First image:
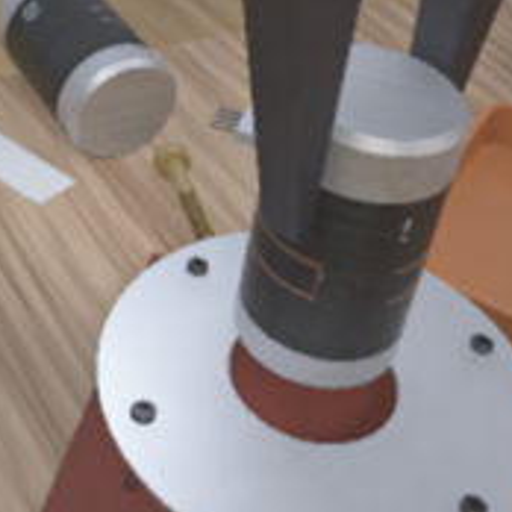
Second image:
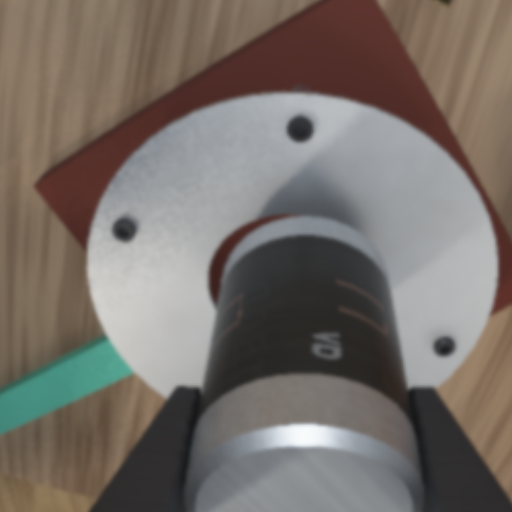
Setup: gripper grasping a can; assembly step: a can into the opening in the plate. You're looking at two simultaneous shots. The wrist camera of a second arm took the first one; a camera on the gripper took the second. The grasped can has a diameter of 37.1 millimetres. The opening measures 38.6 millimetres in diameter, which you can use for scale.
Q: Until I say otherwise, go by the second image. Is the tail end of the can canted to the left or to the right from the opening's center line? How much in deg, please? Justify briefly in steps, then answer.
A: Leading end at [305, 284]
50 mm back along its center line: [304, 447]
If it were straight, that would be at [304, 447]
The difference has a component of 0.0 px to the left
At about 5.99 px/mm, that's 0.0 / 5.99 = 0.0 mm
Its tail end leans asin(0.0 / 50) = 0° that way
Answer: 0°
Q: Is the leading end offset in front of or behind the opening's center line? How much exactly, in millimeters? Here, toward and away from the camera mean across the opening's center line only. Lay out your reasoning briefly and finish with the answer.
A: The second image: leading end at [305, 284], opening at [288, 285]
The first image: leading end at [314, 329], opening at [313, 374]
Let g be the gap along the axis, d the offset away from the second image's camera, and s the offset to the right in the second image
s ≈ 4.0 mm
In the second image it looks -0.5 mm out along the axis: 0.56 g + 0.83 d - 0.02 s = -0.5
In the first image it looks 9.4 mm out along the axis: 0.7 g - 0.37 d + 0.61 s = 9.4
Solving: g = 7.1 mm, d = -5.3 mm
Answer: In front, 5.3 mm
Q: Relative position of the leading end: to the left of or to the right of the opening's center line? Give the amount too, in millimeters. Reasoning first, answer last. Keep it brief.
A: Leading end at [305, 284], opening at [288, 285]
Gap along the axis ≈ 7.1 mm
Pushed straight in, it lands at [305, 267]
Its miss has a component of 17.1 px to the right
Scale that way ≈ 4.26 px/mm
Offset = 17.1 / 4.26 = 4.0 mm
Answer: Right, 4.0 mm
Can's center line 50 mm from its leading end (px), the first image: [361, 151]
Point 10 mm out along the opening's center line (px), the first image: [322, 342]
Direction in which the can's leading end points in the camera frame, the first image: [-0.13, 0.83, 0.54]
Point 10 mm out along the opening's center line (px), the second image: [287, 310]
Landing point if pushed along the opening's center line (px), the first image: [308, 352]
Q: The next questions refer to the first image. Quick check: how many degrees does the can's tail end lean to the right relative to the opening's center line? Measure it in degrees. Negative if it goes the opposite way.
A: 0
